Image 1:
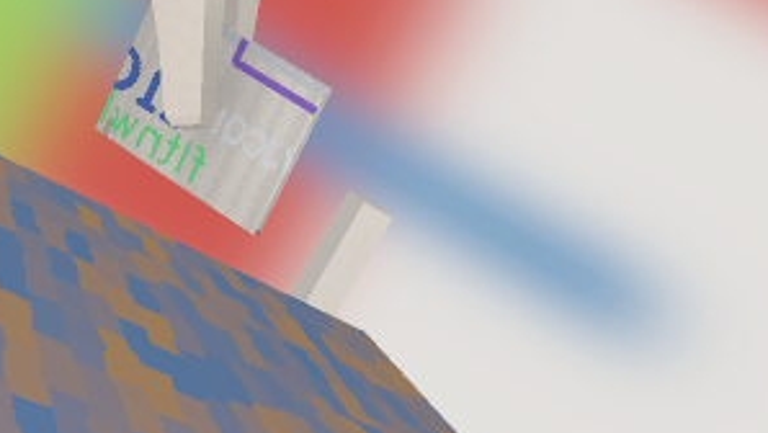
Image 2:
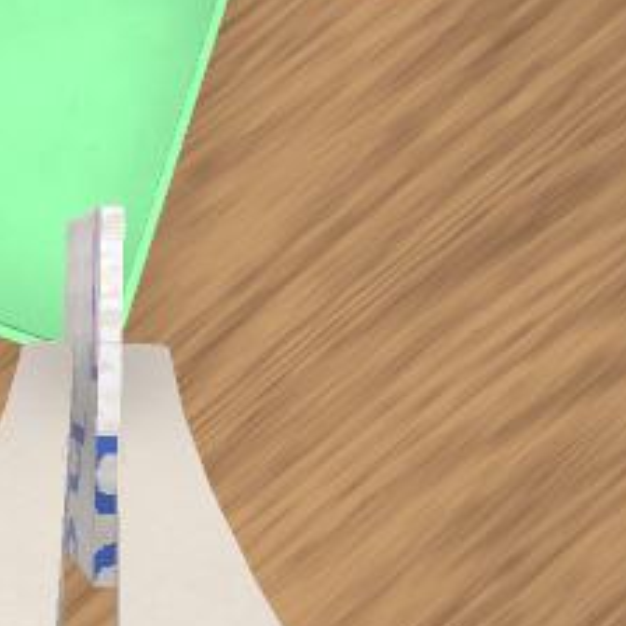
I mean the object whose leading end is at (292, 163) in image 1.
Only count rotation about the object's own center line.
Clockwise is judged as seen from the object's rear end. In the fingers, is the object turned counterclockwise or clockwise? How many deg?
clockwise, 9.4°

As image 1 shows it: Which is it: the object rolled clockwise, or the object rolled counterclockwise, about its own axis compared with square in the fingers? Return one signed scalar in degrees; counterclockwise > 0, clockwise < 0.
9.4

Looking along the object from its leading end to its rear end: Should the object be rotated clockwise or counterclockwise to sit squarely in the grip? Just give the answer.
clockwise

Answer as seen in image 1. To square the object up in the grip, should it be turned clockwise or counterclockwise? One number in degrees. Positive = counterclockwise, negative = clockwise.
-9.4
